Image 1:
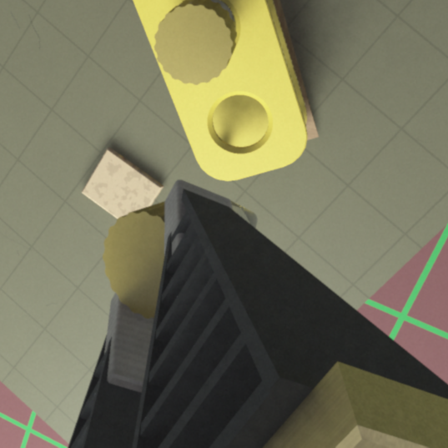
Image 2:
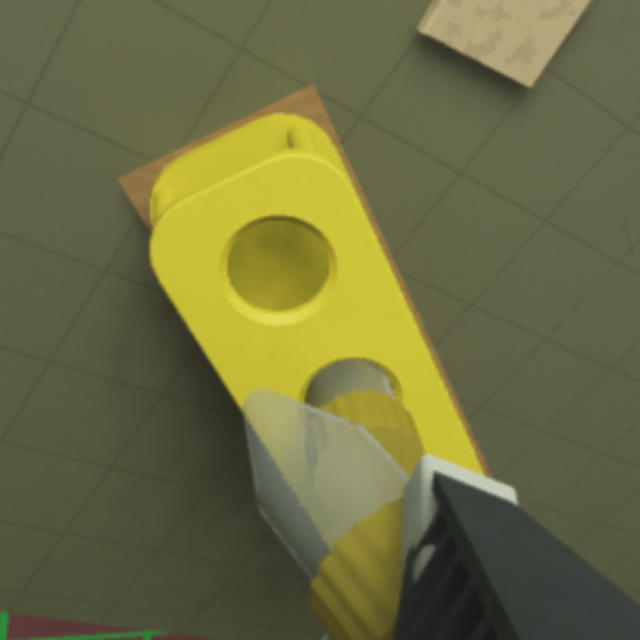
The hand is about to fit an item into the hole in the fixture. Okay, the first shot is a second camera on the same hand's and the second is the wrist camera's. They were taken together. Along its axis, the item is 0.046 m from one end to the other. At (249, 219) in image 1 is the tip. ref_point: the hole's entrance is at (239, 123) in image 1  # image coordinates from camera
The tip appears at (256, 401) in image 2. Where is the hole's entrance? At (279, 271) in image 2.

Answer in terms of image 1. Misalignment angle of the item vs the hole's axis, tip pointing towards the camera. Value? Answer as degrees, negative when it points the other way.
-9
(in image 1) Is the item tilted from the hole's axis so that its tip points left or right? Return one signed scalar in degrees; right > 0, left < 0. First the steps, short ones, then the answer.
Tip at (249, 219)
30 mm back along its center line: (188, 246)
If it were straight, that would be at (239, 282)
The difference has a component of 57.0 px left
At about 4.46 px/mm, that's 57.0 / 4.46 = 12.8 mm
Its tail end leans asin(12.8 / 30) = 25° that way, so its tip points right
=> 25
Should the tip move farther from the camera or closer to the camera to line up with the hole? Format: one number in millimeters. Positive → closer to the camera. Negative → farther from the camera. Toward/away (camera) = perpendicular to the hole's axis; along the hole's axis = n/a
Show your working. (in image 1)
Image 1: tip at (249, 219), hole at (239, 123)
Image 2: tip at (256, 401), hole at (279, 271)
Let g be the gap along the axis, d the offset away from image 1's camera, and s the offset to the right in image 1
s ≈ 9.0 mm
In image 1 it looks 23.8 mm out along the axis: 0.34 g + 0.94 d - 0.06 s = 23.8
In image 2 it looks 17.2 mm out along the axis: 0.43 g - 0.87 d - 0.24 s = 17.2
Solving: g = 56.2 mm, d = 5.5 mm
=> 5.5
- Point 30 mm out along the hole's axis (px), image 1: (230, 156)
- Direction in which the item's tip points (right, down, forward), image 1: [0.55, -0.19, 0.81]
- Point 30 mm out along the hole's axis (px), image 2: (296, 348)
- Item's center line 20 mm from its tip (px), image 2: (329, 490)
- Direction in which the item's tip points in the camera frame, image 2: [-0.58, -0.65, 0.49]
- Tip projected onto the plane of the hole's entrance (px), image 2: (232, 242)
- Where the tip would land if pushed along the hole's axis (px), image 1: (262, 143)
